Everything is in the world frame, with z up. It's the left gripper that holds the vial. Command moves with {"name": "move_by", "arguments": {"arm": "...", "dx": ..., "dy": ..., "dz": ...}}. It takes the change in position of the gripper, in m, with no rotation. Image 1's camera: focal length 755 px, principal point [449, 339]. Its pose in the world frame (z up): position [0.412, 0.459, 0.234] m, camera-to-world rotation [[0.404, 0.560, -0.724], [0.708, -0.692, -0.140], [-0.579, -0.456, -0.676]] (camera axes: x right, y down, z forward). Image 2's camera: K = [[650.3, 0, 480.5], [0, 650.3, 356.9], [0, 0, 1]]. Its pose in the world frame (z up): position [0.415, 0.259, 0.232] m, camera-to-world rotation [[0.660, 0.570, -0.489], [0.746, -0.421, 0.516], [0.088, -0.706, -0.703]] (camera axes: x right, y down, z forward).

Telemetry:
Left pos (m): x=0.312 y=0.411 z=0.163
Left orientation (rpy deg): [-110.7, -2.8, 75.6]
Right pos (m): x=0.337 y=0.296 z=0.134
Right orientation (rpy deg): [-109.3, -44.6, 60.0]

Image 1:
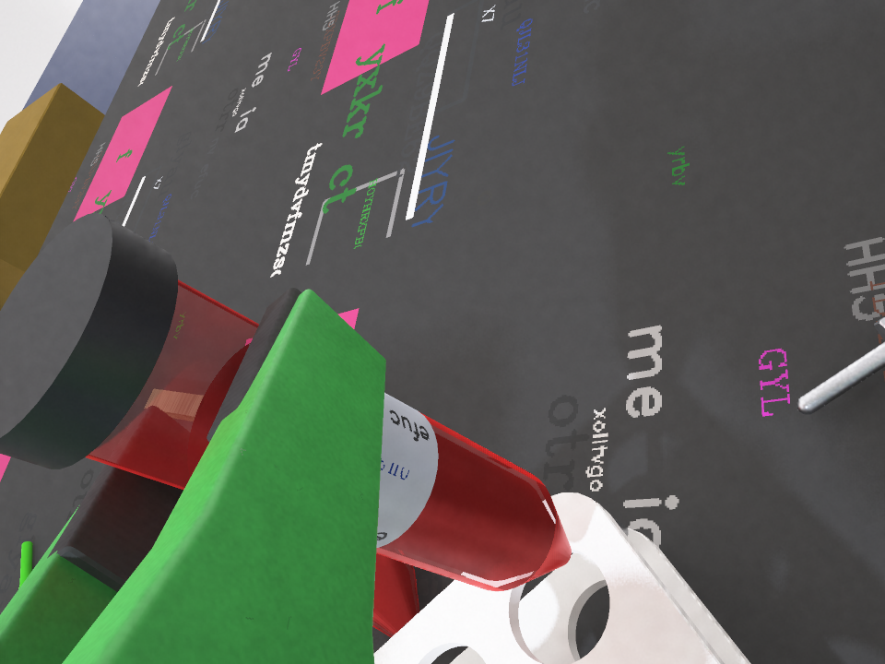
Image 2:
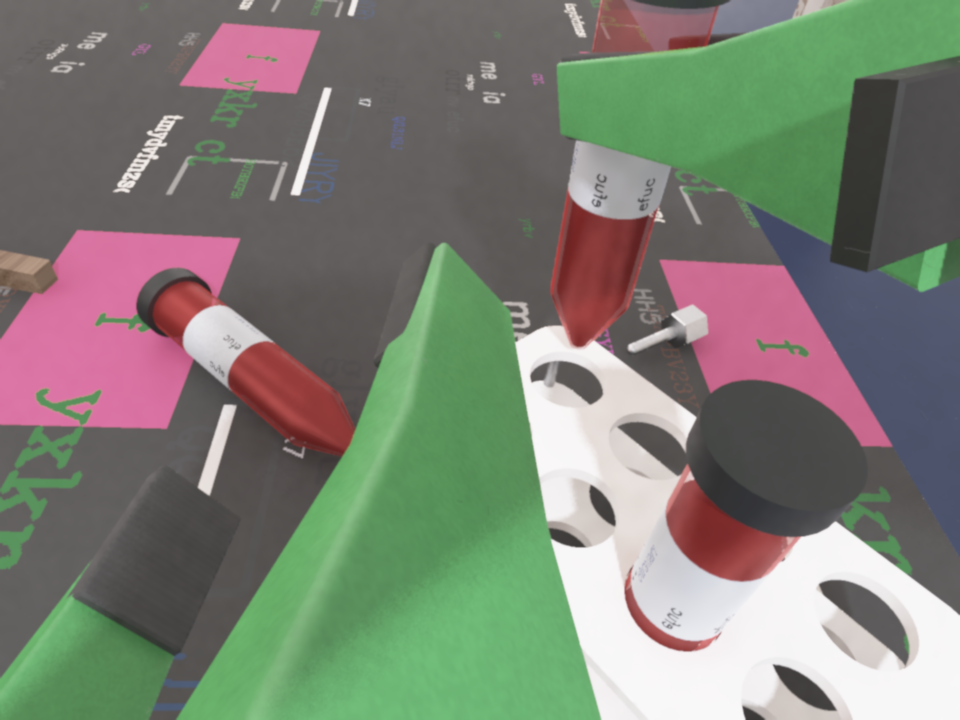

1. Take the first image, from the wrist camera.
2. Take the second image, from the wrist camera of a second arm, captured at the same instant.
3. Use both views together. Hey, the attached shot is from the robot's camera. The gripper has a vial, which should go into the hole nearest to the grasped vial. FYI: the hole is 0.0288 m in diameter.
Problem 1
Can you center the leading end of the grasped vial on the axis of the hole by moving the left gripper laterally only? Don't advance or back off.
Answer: {"name": "move_by", "arguments": {"arm": "left", "dx": 0.006, "dy": -0.010, "dz": 0.000}}

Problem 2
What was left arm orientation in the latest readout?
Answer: [-110.7, -2.8, 75.6]

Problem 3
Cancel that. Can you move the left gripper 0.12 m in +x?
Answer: {"name": "move_by", "arguments": {"arm": "left", "dx": 0.120, "dy": 0.000, "dz": 0.000}}
